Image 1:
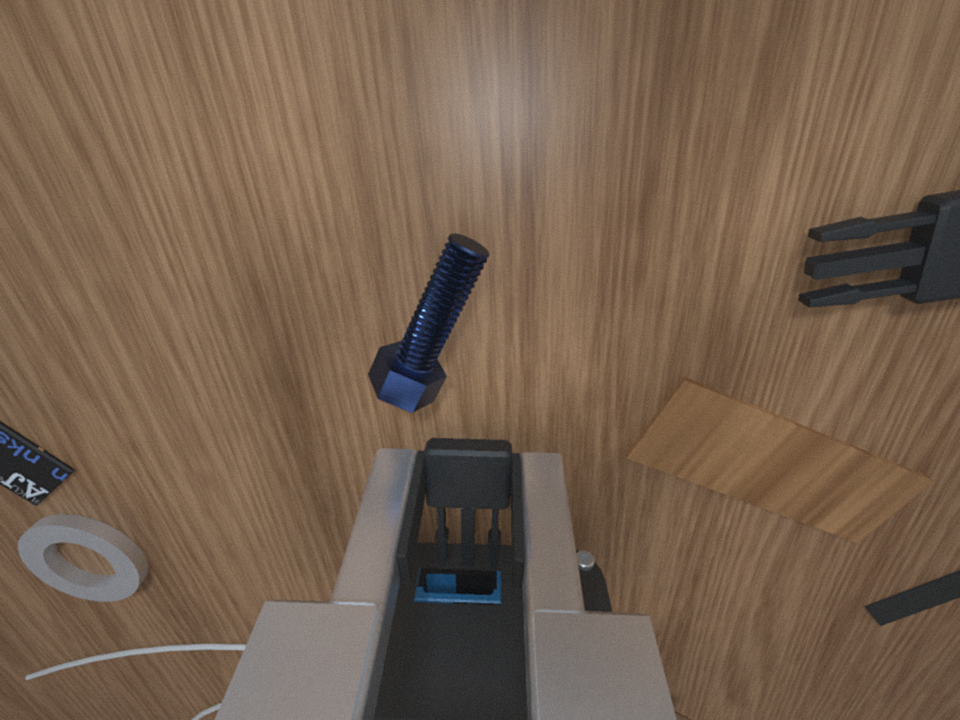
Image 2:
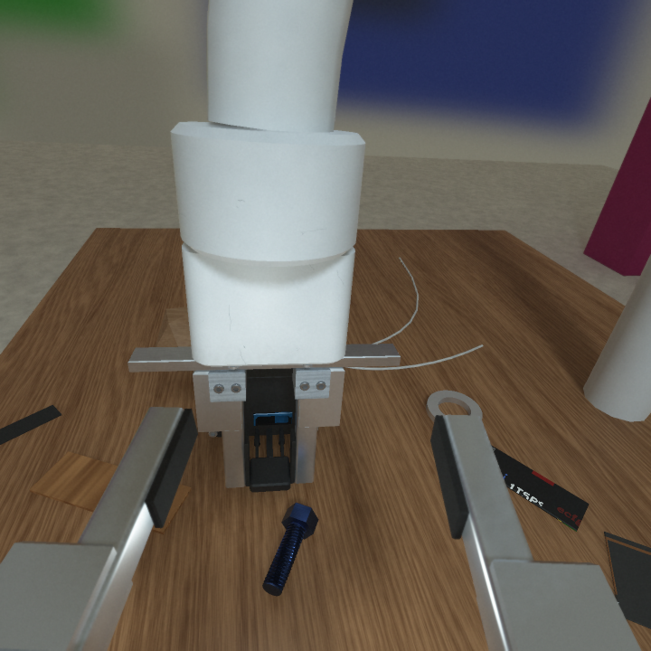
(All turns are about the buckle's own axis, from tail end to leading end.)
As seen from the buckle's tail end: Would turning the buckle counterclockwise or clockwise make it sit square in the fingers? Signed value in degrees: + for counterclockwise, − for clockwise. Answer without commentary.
0
